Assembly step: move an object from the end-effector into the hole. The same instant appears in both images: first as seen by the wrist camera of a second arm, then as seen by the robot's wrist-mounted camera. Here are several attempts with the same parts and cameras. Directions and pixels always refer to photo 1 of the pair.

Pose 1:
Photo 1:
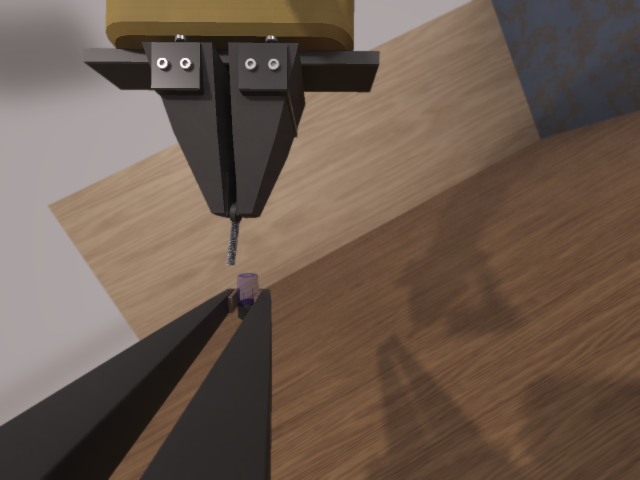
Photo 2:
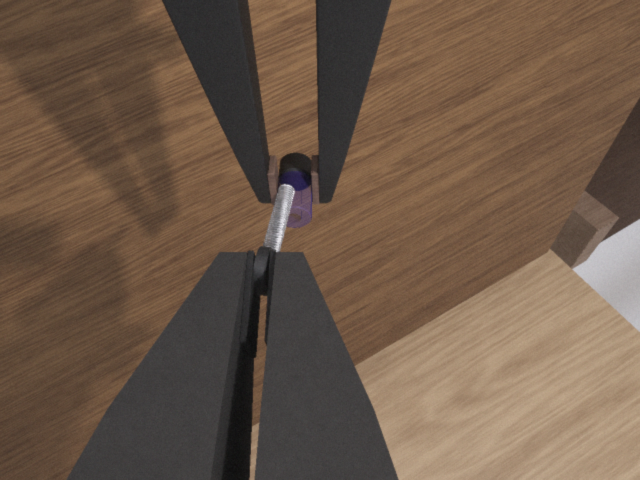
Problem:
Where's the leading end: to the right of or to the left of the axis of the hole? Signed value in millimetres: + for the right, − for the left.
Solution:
-8

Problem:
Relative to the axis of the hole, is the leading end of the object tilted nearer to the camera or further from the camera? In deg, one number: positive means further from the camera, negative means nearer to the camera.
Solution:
4

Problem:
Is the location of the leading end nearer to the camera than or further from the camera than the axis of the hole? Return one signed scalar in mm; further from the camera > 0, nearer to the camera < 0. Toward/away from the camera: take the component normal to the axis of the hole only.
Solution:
-25

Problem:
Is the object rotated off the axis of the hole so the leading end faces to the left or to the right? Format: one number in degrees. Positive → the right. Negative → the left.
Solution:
-8

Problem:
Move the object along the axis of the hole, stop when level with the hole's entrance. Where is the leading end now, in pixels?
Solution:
(231,289)

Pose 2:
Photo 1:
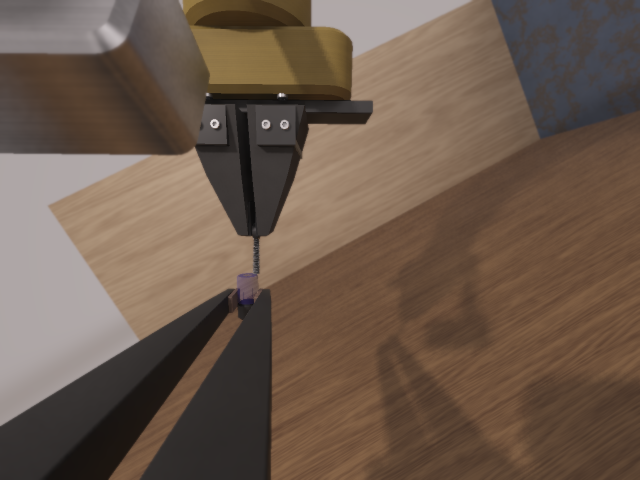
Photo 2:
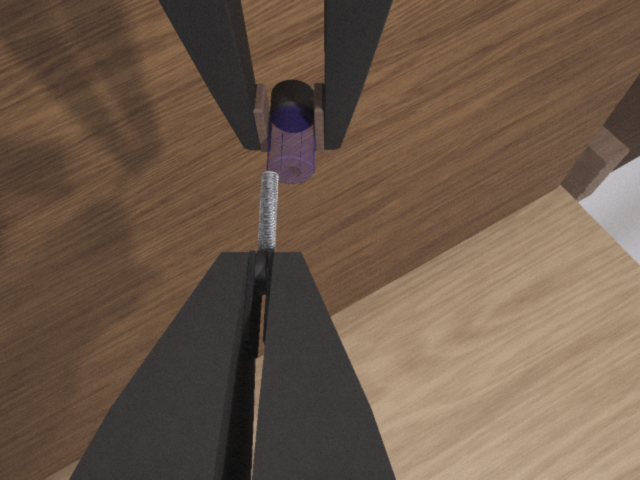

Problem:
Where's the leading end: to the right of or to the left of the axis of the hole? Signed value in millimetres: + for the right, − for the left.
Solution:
5

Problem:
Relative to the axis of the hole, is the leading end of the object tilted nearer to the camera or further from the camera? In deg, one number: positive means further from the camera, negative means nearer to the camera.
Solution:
-4

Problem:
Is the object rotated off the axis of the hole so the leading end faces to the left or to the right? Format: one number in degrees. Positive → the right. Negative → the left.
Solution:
-1

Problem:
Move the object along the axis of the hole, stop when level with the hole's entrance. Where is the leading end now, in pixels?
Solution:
(256,275)
